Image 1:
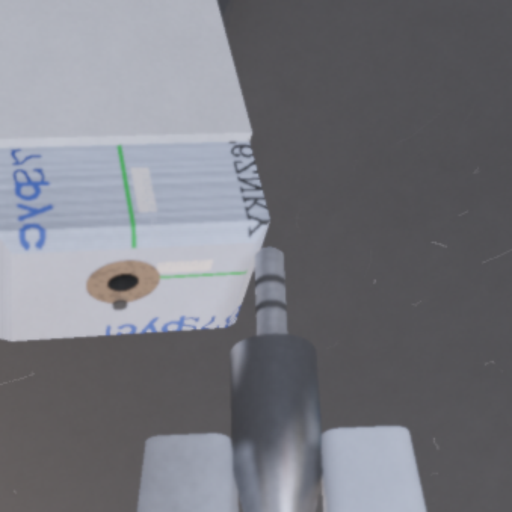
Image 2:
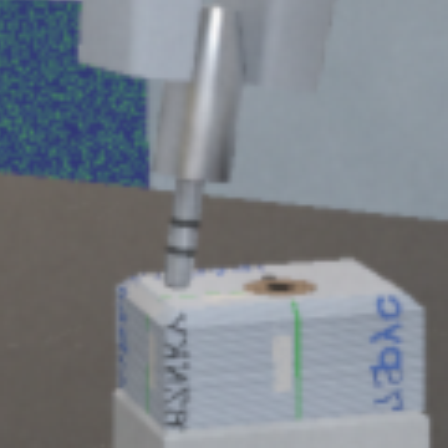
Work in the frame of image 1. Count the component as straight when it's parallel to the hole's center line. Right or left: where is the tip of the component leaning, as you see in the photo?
right
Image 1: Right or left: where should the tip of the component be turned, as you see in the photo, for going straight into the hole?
left
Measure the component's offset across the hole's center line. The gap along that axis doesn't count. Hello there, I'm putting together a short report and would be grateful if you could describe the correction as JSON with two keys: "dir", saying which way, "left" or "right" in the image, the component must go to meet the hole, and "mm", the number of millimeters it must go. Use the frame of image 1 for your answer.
{"dir": "left", "mm": 18}
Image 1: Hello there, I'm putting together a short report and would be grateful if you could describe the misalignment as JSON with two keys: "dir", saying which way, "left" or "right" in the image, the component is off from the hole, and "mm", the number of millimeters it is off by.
{"dir": "right", "mm": 18}
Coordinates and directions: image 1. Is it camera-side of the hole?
Yes.
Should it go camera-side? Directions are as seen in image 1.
No.
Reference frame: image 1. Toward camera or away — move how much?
5 mm away from the camera.
